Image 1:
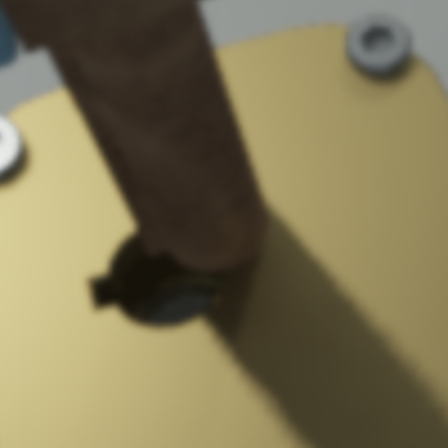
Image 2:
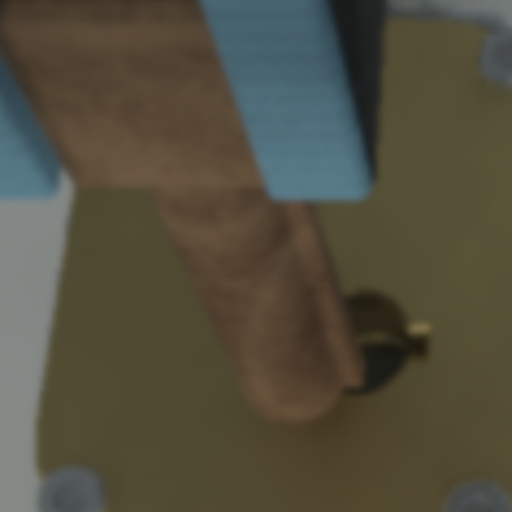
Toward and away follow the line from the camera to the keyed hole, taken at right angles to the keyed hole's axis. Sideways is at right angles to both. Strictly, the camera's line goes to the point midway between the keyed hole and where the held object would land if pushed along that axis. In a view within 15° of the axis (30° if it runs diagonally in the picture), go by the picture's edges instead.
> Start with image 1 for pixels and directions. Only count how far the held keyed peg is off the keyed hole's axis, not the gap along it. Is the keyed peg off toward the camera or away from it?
away

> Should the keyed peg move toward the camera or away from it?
toward

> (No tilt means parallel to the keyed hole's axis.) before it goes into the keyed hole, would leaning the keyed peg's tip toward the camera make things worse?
no

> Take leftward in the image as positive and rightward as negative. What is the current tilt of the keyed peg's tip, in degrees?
-2°

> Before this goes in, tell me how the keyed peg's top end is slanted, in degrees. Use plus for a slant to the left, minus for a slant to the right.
+2°

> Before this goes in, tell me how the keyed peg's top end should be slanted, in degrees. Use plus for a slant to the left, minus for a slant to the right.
-2°

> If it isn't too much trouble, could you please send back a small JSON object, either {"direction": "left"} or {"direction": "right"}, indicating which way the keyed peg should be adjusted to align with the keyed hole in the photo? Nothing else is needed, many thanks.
{"direction": "left"}

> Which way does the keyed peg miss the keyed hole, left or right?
right

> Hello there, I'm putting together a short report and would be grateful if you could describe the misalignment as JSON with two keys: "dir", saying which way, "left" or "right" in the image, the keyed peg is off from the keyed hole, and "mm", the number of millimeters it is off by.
{"dir": "right", "mm": 6.1}
